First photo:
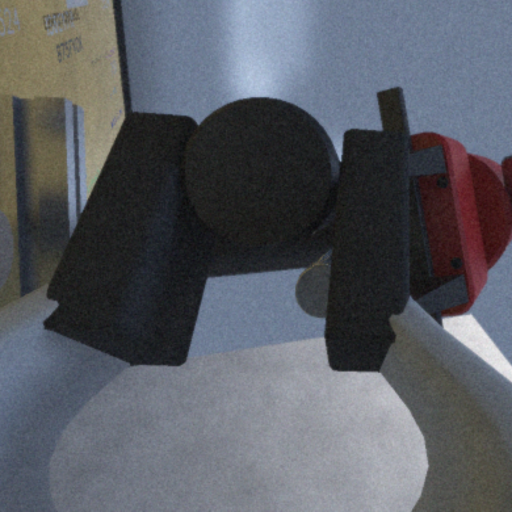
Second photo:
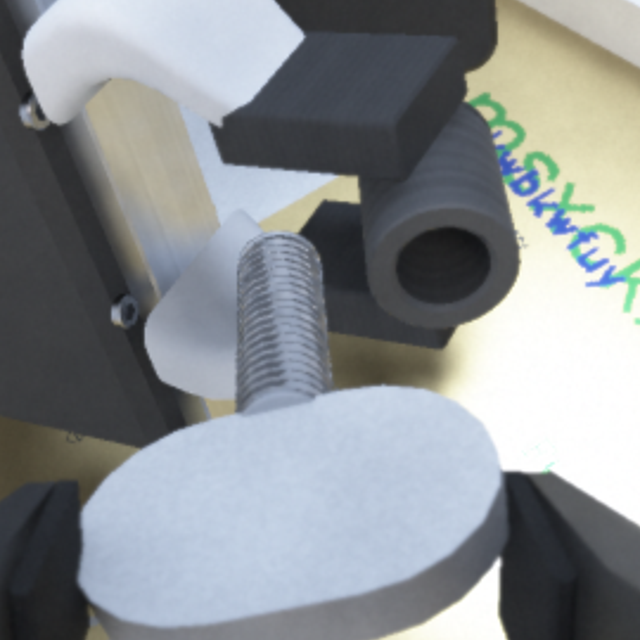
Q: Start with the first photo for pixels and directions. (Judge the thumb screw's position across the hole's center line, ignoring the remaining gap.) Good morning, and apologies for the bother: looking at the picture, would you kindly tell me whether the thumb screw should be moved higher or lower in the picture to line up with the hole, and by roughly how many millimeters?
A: Higher, by 18.7 mm

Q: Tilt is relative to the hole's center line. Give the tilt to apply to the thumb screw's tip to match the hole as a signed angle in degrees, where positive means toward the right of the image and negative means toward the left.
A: +5°

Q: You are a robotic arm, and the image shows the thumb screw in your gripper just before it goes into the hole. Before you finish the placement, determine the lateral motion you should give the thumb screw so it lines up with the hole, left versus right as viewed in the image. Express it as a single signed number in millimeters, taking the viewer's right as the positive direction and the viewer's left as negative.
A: -4.8 mm
